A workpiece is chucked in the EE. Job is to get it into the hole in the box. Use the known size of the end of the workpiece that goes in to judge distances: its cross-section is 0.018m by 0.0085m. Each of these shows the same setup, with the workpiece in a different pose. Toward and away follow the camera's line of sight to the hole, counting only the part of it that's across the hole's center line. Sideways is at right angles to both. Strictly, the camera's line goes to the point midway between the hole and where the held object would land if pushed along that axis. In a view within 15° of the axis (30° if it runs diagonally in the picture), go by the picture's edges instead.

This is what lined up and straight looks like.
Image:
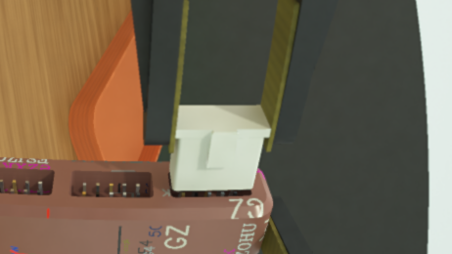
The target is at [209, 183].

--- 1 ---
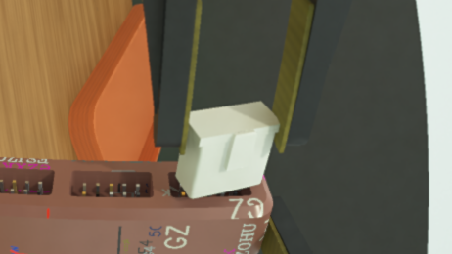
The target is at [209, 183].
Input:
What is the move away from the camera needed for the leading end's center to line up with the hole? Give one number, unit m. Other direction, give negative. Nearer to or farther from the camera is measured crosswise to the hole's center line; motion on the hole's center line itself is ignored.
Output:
0.000

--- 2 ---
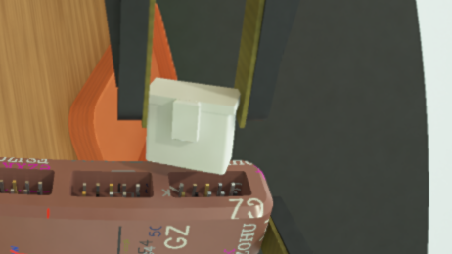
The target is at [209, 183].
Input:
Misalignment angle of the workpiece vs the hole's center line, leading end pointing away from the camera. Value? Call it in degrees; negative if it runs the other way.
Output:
-7
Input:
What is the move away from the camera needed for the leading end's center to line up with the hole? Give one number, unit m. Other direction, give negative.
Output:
-0.002

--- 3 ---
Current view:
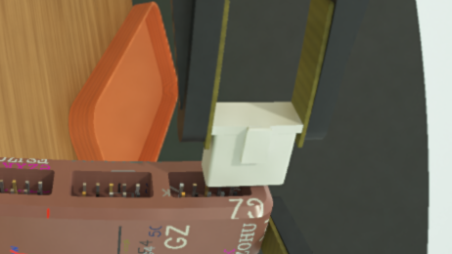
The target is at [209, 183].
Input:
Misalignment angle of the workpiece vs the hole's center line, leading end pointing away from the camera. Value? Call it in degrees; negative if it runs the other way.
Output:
0
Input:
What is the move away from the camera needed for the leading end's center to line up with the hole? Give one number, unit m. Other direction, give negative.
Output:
-0.004

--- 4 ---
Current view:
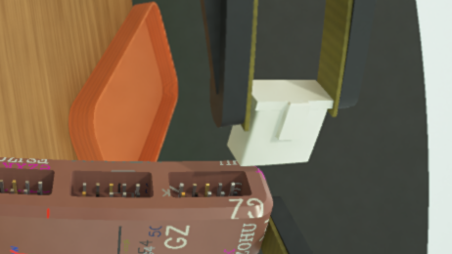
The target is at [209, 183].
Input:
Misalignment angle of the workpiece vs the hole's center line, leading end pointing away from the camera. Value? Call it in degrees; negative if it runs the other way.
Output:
-3
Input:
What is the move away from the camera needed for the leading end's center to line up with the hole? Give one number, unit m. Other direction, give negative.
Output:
-0.007

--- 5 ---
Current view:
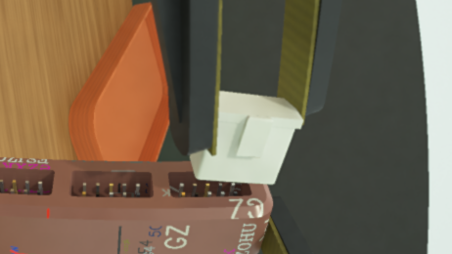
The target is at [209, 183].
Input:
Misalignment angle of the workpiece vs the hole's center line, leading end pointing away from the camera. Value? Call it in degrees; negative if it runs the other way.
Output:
-6
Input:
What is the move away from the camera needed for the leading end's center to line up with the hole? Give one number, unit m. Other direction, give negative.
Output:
0.001
